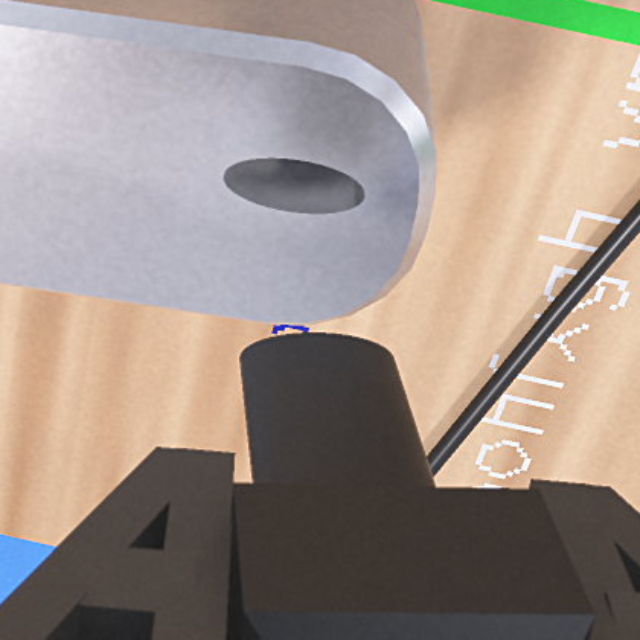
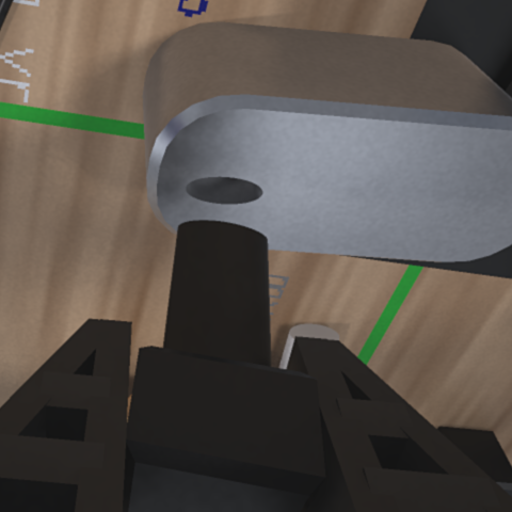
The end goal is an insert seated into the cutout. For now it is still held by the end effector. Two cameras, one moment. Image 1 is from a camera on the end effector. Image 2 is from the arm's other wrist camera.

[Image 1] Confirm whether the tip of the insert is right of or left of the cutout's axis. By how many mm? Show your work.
Tip at (316, 356), cutout at (293, 186)
Gap along the axis ≈ 13.3 mm
Pushed straight in, it lands at (323, 238)
Its miss has a component of 33.3 px right
Scale that way ≈ 13.26 px/mm
Offset = 33.3 / 13.26 = 2.5 mm
=> Right, 2.5 mm

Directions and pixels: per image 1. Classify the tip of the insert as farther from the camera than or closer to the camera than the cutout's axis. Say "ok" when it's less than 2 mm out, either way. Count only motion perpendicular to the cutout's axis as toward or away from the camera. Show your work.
Image 1: tip at (316, 356), cutout at (293, 186)
Image 2: tip at (222, 231), cutout at (224, 190)
Let g be the gap along the axis, d the offset away from image 1's camera, and s the offset to the right in image 1
s ≈ 2.5 mm
In image 1 it looks 10.9 mm out along the axis: 0.55 g + 0.84 d - 0.02 s = 10.9
In image 2 it looks 4.5 mm out along the axis: 0.63 g - 0.75 d - 0.21 s = 4.5
Solving: g = 13.2 mm, d = 4.4 mm
=> Farther

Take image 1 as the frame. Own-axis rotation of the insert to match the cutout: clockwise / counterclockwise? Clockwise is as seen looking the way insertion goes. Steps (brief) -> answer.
Across its tip, its midline runs from (240, 354) to (391, 358)
Matched to the cutout, that would run from (241, 352) to (391, 360)
So it's rolled about 2° counterclockwise
=> Clockwise

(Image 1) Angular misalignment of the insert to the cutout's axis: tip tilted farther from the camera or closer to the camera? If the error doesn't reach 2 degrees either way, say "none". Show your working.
Tip at (316, 356)
20 mm back along its center line: (368, 598)
If it were straight, that would be at (301, 629)
The difference has a component of 32.2 px closer to the camera
At about 13.64 px/mm, that's 32.2 / 13.64 = 2.4 mm
Its tail end leans asin(2.4 / 20) = 7° that way, so its tip points farther from the camera
=> Farther
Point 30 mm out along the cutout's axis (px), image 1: (260, 507)
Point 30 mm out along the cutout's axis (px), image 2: (267, 388)
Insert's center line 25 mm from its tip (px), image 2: (211, 461)
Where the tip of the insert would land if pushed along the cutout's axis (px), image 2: (209, 163)

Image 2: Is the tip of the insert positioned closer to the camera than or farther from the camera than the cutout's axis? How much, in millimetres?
Closer, 5.0 mm

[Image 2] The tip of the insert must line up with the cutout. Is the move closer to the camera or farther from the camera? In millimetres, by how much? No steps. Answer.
Farther, 5.0 mm

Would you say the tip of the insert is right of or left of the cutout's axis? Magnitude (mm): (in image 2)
Left, 1.3 mm

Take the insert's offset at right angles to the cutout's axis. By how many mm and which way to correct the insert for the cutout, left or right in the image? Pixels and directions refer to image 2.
1.3 mm right
